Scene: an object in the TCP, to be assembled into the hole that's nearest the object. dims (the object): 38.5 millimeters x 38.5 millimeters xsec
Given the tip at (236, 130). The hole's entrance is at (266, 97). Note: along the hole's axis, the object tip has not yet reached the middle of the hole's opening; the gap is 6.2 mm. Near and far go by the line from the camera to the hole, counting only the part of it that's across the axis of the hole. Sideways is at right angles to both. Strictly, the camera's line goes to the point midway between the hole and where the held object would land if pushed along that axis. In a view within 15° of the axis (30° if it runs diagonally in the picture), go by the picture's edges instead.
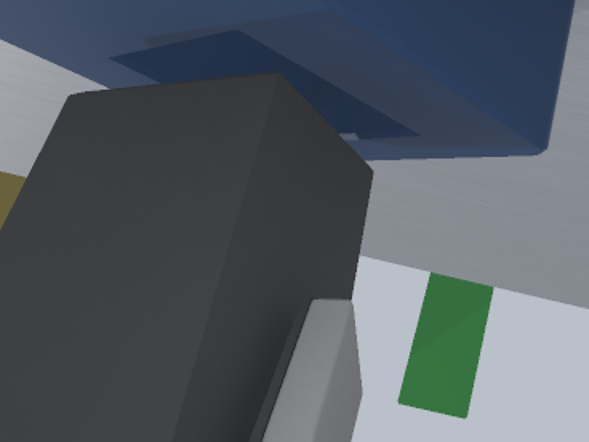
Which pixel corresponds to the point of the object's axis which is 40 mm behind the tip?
(156, 382)
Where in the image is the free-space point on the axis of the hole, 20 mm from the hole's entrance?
(219, 207)
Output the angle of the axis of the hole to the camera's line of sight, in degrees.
74°
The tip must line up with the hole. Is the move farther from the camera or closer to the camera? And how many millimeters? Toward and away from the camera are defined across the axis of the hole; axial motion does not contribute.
Closer, 4 mm
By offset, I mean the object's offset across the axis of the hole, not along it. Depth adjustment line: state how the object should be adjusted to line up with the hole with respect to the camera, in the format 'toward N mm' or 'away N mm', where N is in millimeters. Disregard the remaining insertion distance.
toward 4 mm
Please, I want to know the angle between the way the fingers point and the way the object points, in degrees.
27°
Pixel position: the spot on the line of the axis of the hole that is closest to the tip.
(252, 129)
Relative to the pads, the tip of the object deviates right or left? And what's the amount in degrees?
0°
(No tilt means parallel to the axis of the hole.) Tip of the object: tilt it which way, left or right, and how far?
6° to the right
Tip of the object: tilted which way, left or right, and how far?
6° to the left
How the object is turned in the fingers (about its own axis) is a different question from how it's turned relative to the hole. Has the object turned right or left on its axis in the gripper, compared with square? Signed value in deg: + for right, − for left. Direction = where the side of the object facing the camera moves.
-14
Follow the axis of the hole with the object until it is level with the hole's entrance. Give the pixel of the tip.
(250, 99)
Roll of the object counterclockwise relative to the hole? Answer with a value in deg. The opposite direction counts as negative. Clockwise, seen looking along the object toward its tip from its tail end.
-22
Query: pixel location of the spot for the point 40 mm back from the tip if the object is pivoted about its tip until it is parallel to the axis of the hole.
(125, 380)
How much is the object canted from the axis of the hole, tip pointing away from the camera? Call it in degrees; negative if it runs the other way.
10
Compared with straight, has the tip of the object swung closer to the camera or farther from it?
farther
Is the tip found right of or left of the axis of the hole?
Left
